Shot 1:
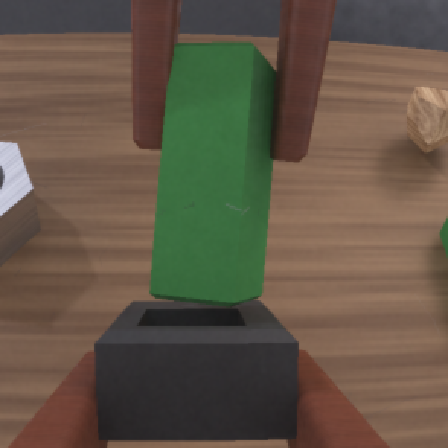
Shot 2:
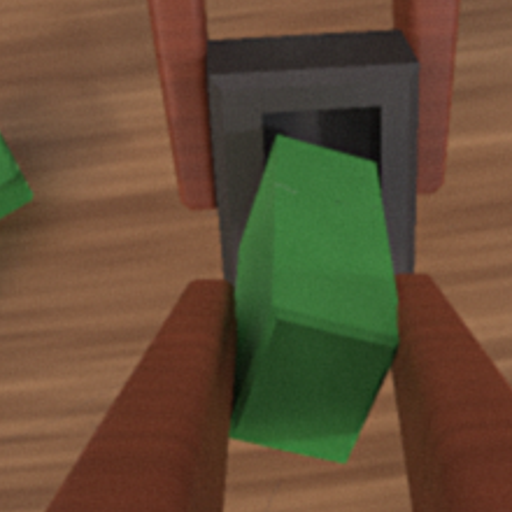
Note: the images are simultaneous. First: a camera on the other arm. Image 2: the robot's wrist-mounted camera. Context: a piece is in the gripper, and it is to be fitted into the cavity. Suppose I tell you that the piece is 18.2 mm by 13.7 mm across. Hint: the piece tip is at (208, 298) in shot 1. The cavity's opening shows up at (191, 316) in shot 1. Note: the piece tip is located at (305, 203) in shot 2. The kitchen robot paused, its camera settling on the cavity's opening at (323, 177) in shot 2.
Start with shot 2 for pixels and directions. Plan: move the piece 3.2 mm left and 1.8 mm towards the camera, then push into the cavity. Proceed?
Not yet. That move goes the wrong way. Swing the piece's rear end 5 degrees right, pivoting on its leading end. Roll it 19 degrees counterclockwise, as seen from its rear end. Shift the piece 3.2 mm right and 1.8 mm towards the camera. Then push it straight in.
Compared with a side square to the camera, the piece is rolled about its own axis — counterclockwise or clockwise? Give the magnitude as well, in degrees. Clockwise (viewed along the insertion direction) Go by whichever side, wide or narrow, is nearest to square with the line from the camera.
Clockwise, 19 degrees
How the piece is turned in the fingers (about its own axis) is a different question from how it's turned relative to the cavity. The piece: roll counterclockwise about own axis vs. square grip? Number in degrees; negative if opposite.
-19
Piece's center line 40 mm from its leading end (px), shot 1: (228, 61)
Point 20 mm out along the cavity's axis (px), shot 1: (191, 193)
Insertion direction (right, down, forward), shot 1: [0.00, 1.00, 0.04]
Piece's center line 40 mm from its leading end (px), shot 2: (311, 389)
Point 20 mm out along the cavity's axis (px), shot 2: (341, 252)
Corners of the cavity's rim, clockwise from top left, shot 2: (261, 113), (381, 105), (381, 237), (268, 245)
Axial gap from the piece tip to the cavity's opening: 2.7 mm
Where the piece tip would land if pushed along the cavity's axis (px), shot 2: (304, 194)
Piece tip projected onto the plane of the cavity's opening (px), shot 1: (208, 314)
